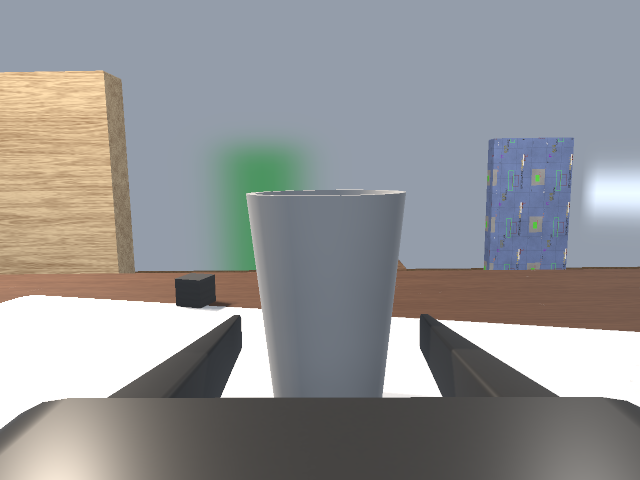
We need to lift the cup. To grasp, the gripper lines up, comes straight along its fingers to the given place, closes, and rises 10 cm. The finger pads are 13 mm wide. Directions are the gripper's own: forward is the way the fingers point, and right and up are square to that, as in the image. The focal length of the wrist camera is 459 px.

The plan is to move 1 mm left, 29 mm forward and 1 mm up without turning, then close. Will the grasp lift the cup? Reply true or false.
true

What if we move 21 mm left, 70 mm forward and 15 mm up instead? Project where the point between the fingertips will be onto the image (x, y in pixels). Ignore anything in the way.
[287, 256]

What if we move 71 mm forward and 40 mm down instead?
[330, 358]

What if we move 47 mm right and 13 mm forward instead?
[452, 318]

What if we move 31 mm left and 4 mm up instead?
[243, 319]

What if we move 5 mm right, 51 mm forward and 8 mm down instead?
[339, 311]

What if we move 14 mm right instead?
[370, 330]
